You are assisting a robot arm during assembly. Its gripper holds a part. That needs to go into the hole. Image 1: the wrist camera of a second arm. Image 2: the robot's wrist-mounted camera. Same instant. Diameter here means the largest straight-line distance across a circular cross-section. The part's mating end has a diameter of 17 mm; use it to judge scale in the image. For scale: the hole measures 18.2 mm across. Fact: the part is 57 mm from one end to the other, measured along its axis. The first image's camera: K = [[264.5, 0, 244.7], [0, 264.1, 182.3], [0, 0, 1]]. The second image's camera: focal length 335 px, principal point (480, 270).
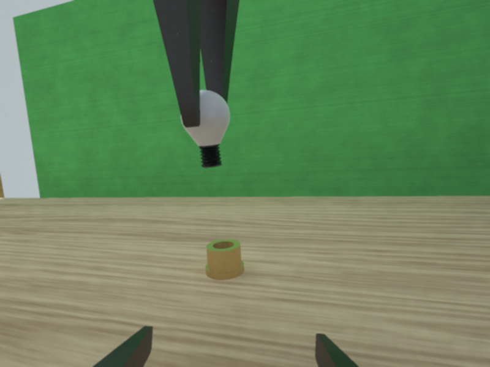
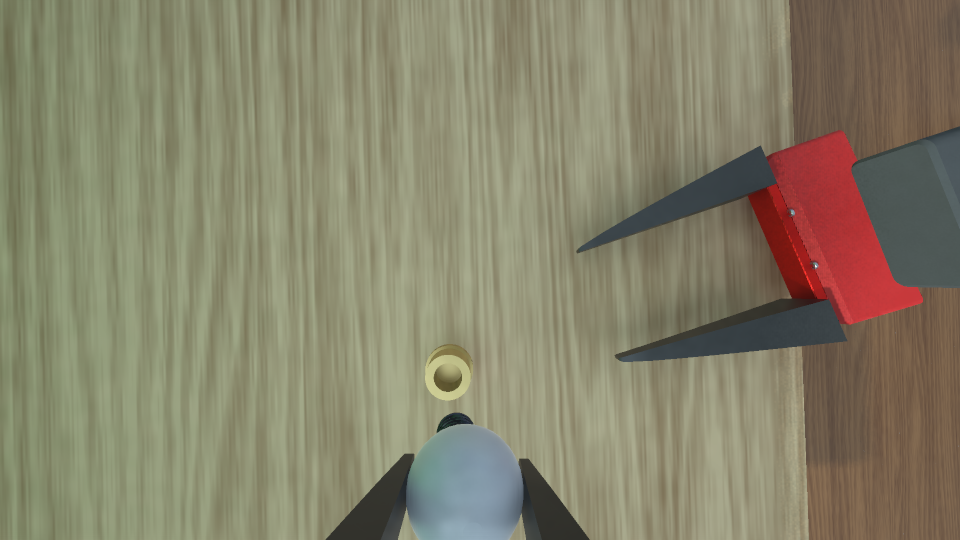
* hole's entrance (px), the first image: (223, 244)
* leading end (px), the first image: (211, 165)
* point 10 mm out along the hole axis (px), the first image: (222, 233)
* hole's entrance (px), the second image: (447, 377)
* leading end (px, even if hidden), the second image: (455, 430)
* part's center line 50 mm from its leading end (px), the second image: (469, 512)
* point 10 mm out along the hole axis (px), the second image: (447, 382)
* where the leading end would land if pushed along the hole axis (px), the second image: (458, 380)
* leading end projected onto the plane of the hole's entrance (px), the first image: (217, 247)
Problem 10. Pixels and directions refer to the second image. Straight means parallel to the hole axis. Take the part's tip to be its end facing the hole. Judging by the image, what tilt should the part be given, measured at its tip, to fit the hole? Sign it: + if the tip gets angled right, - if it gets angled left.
6°
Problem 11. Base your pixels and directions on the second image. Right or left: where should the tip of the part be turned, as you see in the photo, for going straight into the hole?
right
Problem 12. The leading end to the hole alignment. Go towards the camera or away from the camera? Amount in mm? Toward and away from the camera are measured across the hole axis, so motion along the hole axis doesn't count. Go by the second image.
towards, 1 mm
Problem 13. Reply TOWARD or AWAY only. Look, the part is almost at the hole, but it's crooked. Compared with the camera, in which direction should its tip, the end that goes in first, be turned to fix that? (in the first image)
TOWARD
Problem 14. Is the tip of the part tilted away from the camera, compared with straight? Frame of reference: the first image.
Yes
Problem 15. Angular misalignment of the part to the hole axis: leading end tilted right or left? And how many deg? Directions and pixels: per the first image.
right, 3°
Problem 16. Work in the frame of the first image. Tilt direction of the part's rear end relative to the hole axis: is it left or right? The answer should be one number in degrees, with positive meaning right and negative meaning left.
-3
